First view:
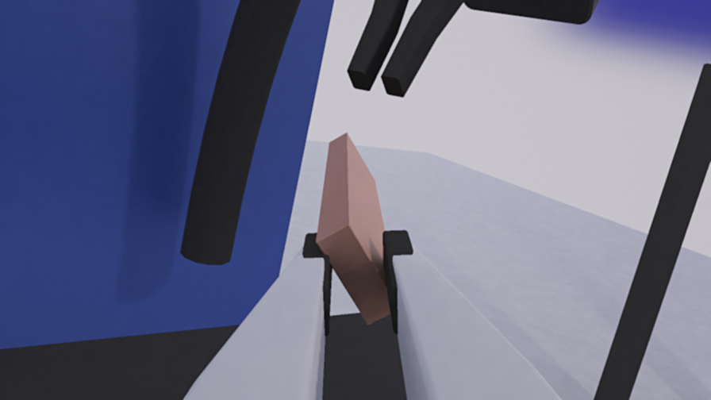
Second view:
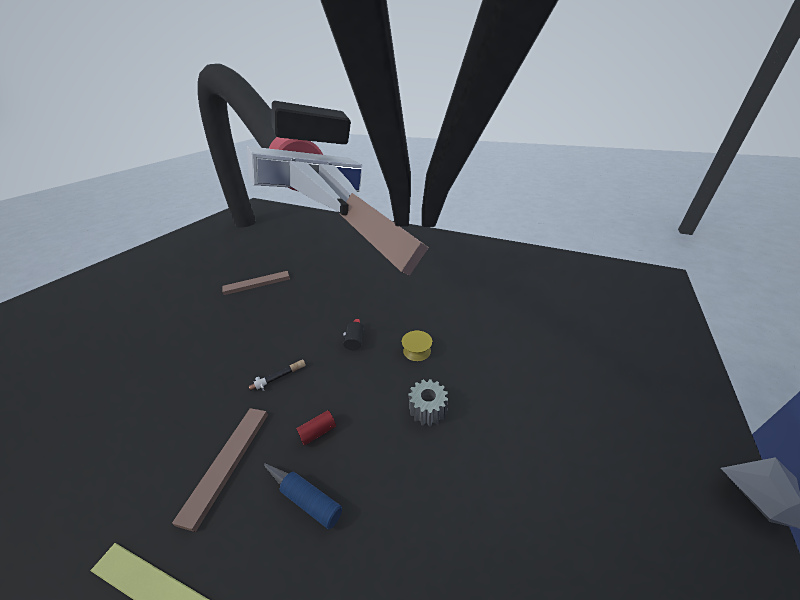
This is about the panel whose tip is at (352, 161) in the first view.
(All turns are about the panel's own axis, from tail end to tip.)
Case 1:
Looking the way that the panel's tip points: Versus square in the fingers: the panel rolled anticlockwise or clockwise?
Anticlockwise

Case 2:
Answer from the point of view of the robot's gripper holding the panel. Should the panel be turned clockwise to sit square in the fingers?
Yes

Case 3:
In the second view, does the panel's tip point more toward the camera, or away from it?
Toward
